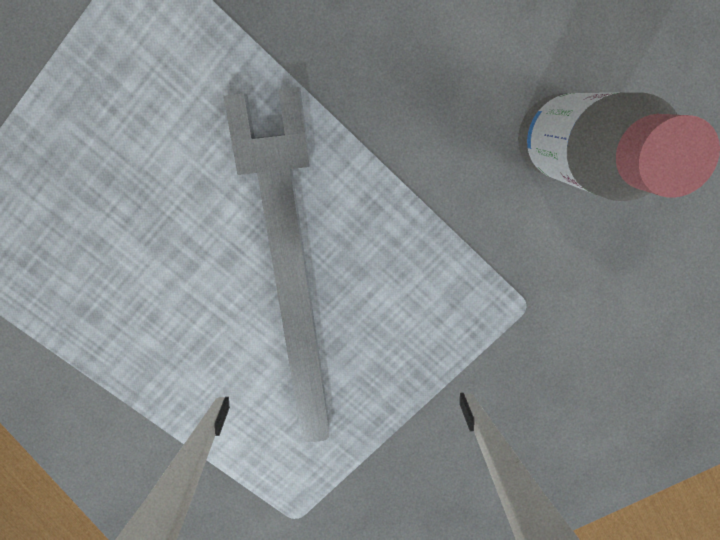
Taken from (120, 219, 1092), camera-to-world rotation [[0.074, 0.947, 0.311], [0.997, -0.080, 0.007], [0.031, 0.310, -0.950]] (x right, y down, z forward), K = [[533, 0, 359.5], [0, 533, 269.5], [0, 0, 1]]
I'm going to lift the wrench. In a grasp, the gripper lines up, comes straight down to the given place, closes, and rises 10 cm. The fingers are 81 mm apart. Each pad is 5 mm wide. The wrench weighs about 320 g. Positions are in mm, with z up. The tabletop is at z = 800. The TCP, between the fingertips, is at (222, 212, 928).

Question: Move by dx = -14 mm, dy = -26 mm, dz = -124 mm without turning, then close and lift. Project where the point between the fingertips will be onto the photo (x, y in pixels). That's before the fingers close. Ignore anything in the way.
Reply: (296, 263)

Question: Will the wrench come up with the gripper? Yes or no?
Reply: Yes
